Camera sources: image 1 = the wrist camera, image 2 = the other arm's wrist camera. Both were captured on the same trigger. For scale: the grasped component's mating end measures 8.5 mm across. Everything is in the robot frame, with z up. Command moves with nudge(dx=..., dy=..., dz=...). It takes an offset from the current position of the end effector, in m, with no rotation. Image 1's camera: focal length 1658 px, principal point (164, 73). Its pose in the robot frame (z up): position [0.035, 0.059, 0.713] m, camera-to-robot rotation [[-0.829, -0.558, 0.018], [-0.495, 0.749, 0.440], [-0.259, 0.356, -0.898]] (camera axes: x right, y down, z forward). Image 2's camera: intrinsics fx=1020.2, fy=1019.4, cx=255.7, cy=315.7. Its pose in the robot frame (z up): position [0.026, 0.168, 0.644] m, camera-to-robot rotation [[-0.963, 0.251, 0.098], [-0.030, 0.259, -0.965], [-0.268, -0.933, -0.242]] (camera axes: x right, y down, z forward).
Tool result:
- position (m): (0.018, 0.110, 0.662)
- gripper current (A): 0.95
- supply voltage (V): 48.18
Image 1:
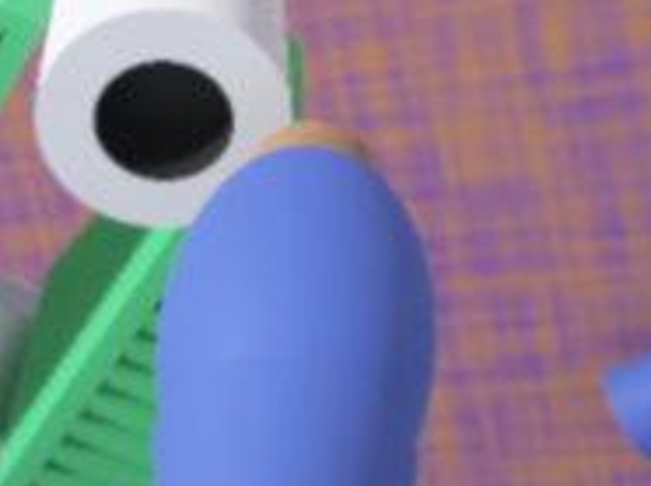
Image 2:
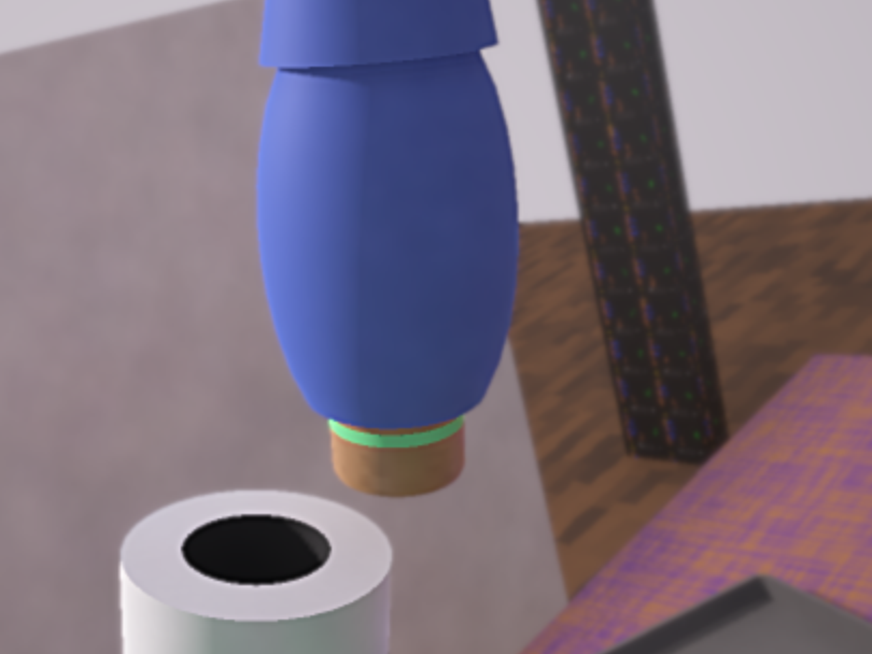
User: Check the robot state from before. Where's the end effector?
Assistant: (0.018, 0.110, 0.662)
